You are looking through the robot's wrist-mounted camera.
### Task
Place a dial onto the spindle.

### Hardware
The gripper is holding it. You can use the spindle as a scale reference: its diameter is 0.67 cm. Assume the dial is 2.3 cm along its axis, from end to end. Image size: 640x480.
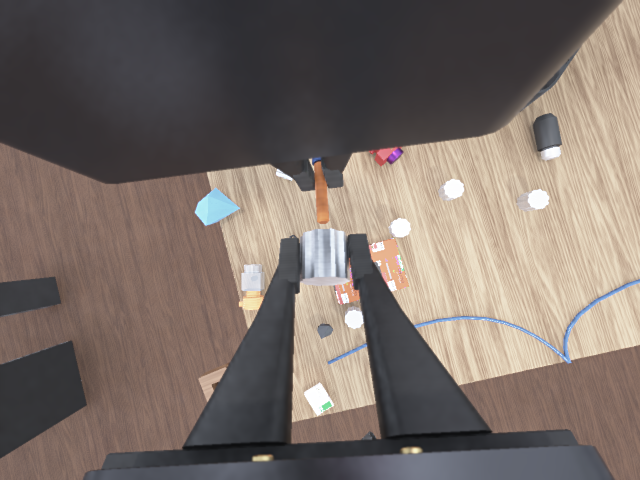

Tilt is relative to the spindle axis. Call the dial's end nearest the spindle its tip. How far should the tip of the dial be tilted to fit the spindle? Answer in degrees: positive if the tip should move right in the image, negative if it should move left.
-2.2°
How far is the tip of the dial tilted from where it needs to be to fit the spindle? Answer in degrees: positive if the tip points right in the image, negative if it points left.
+2.2°
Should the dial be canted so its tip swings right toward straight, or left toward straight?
Left
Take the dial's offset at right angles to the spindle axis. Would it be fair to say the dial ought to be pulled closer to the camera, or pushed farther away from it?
pushed
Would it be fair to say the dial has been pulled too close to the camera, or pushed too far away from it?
pulled
